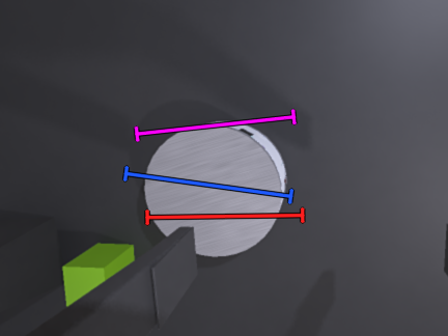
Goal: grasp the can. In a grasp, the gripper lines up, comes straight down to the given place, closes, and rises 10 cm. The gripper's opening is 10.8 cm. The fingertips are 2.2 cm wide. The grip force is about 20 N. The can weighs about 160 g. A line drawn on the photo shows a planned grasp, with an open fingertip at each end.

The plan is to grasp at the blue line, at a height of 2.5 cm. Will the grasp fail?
No.
